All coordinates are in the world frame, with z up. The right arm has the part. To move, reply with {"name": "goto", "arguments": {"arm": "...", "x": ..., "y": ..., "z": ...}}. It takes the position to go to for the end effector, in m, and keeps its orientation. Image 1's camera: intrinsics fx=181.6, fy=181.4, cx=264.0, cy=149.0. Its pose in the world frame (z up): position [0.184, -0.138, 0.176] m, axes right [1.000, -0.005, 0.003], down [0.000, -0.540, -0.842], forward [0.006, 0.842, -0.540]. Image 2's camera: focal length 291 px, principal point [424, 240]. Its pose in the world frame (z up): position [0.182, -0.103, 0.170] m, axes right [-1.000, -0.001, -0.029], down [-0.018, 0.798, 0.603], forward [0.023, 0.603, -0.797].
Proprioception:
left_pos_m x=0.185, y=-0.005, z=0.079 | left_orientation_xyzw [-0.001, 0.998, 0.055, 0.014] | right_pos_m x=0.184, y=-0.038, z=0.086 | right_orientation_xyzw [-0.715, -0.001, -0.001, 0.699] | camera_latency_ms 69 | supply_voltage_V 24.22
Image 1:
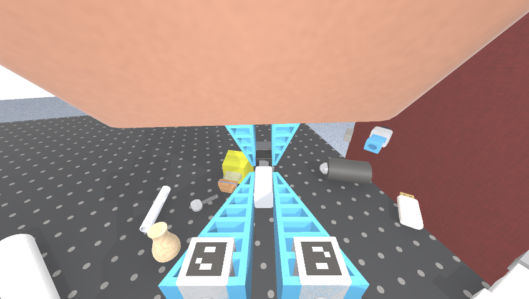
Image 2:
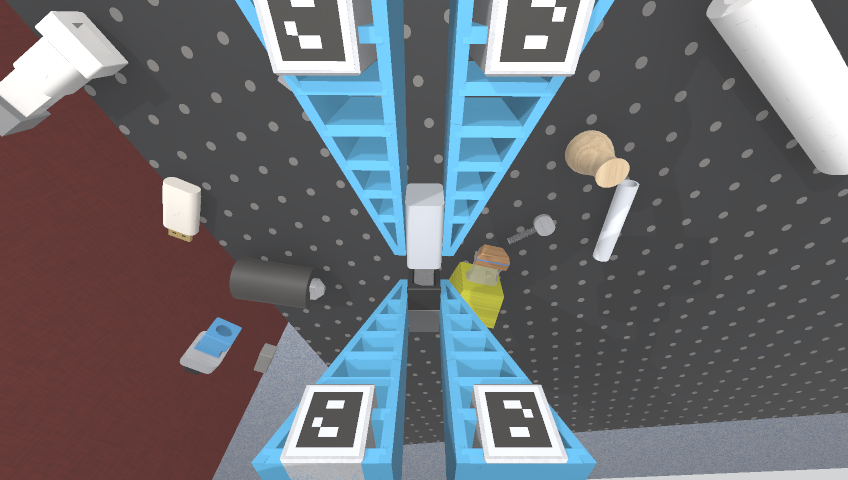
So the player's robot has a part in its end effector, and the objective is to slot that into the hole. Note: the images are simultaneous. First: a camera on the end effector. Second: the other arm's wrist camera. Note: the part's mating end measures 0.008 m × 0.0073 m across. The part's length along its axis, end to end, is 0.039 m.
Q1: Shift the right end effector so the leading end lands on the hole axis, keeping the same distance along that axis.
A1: {"name": "goto", "arguments": {"arm": "right", "x": 0.184, "y": -0.038, "z": 0.085}}
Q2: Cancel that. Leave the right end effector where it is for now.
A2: {"name": "goto", "arguments": {"arm": "right", "x": 0.184, "y": -0.038, "z": 0.086}}
